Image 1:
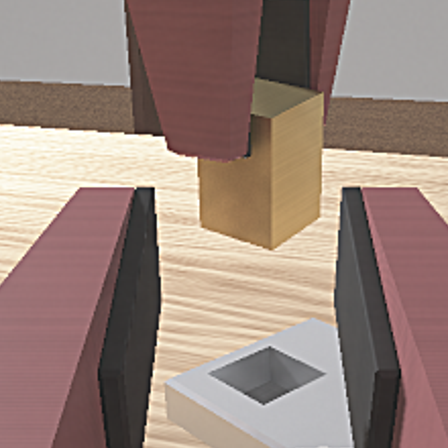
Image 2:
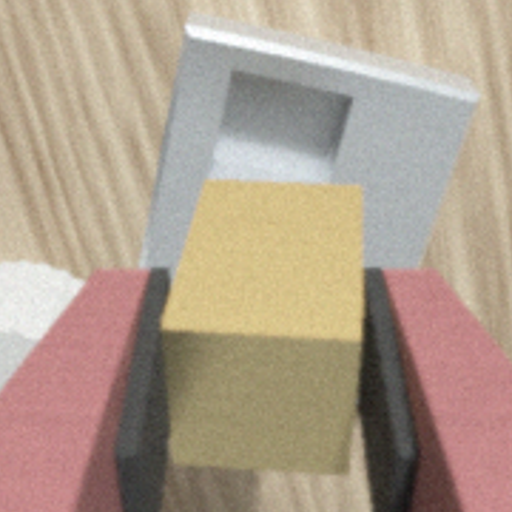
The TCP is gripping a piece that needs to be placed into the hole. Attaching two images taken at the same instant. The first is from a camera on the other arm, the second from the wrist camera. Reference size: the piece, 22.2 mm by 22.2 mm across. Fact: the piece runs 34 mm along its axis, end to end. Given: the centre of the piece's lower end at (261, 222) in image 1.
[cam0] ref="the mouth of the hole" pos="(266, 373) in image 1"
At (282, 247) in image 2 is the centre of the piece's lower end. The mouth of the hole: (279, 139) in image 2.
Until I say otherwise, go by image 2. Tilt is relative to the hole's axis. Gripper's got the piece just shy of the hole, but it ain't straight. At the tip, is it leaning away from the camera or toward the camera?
Toward

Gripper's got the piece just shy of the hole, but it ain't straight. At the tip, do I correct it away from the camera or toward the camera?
Away

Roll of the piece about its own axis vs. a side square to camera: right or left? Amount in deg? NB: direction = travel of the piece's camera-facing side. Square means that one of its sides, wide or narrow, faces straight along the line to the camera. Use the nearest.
Left, 6°

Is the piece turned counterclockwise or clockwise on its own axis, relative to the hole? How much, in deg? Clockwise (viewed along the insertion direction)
Counterclockwise, 13°

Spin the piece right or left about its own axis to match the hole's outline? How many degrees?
Right, 13°

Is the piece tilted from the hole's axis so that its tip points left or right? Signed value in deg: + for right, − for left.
6

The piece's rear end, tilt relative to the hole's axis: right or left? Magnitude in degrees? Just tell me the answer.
Left, 6°

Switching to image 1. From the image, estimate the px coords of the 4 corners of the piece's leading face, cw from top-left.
(200, 227), (251, 197), (320, 217), (272, 251)

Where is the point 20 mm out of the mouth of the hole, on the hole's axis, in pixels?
(264, 307)

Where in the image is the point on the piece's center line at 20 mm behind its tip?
(260, 149)

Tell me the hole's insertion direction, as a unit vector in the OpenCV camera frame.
[0.03, 0.94, 0.35]

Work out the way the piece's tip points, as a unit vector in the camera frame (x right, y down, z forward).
[0.02, 0.88, 0.47]

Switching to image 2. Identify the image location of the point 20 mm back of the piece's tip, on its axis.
(270, 333)

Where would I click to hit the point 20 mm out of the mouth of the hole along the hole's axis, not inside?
(281, 181)

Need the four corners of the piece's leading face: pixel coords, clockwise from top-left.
(205, 178), (362, 185), (354, 311), (211, 303)

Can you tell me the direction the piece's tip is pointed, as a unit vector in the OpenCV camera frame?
[0.10, -0.63, 0.77]

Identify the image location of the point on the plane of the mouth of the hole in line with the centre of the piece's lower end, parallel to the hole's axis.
(278, 137)

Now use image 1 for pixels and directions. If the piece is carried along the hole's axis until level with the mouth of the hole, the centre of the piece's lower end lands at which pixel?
(265, 373)

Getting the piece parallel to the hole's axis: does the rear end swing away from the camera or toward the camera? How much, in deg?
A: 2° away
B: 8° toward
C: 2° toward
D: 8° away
D
